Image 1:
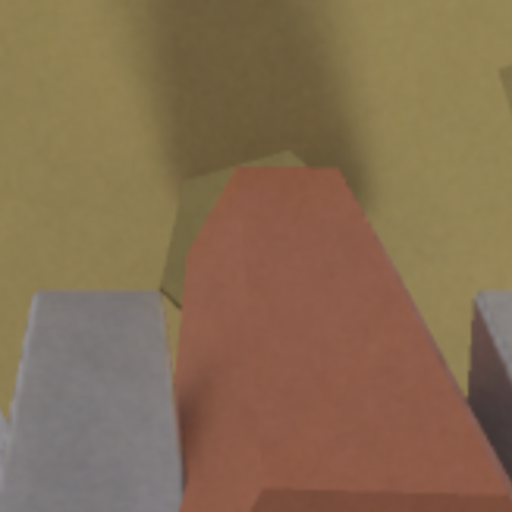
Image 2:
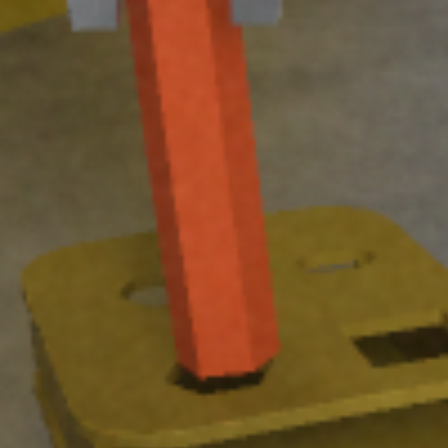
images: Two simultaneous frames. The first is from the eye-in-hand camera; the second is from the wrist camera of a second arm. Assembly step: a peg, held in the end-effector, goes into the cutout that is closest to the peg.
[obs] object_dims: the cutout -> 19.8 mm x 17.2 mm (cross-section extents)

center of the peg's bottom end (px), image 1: (287, 255)
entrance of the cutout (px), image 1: (264, 258)
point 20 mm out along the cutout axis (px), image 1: (286, 304)
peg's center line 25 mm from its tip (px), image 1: (299, 308)
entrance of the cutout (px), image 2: (218, 370)
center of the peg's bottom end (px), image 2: (228, 356)
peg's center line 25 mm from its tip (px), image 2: (209, 220)
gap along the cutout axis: 0.2 cm
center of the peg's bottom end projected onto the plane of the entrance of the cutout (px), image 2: (229, 368)
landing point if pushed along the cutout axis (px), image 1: (285, 251)
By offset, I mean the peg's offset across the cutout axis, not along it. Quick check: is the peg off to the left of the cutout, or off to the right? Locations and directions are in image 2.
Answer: It's off to the right.
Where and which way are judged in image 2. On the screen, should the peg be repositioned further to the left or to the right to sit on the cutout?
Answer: It should be repositioned further to the left.
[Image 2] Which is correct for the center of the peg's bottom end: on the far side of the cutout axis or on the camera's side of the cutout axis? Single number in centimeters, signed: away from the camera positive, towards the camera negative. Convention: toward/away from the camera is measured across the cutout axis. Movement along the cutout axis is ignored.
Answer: 0.1
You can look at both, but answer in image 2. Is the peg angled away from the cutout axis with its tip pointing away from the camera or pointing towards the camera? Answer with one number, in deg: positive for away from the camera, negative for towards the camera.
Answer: -1
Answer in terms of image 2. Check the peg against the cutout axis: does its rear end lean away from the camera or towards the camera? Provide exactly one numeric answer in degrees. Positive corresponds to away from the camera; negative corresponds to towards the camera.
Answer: 1
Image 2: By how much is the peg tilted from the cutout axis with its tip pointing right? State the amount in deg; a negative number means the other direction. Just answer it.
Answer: 4
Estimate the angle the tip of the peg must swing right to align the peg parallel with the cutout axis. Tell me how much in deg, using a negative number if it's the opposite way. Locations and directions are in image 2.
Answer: -4
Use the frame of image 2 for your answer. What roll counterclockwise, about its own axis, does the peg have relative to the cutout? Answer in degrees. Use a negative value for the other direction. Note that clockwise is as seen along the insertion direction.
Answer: -17
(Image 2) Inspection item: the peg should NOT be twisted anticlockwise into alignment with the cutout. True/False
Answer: False
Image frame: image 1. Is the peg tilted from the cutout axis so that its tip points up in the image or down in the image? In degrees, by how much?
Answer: 1° down
